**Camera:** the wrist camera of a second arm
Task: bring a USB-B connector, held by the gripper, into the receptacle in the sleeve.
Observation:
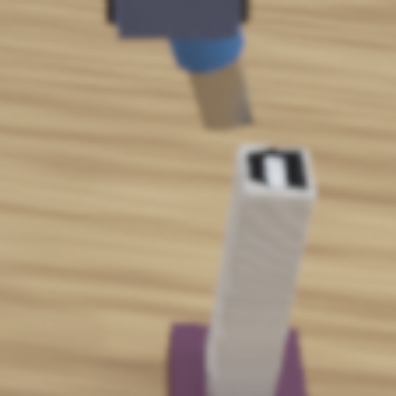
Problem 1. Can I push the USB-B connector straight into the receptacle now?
Not yet. Tilt the USB-B connector's top 19° right and 4° to the far side, pivoting on its bottom. Move the USB-B connector 8 mm right and 9 mm to the near side. Then slide it straight in.

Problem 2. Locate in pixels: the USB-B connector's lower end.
(228, 114)

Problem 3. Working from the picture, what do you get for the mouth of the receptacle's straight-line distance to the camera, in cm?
18.0 cm

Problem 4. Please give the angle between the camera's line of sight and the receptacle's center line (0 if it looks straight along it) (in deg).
52

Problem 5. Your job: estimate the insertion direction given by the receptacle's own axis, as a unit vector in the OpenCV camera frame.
[-0.10, 0.79, 0.60]

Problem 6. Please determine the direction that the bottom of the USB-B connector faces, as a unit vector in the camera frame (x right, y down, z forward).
[0.24, 0.76, 0.61]

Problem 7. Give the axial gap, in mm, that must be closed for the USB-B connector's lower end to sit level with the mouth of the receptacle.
1 mm

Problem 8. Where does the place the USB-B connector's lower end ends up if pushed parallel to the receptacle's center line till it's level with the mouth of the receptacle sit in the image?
(227, 121)
